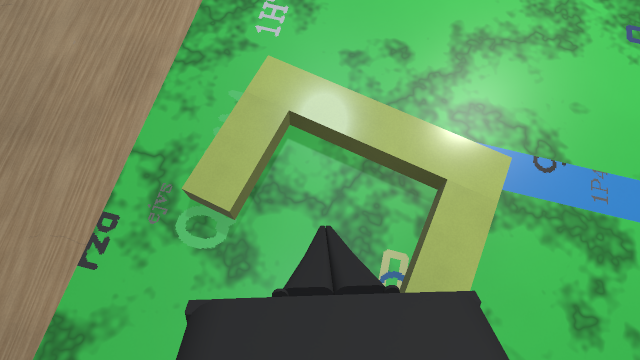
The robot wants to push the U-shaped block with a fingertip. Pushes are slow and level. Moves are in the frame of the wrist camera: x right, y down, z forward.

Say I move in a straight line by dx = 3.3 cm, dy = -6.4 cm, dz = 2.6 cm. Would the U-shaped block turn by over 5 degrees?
No.
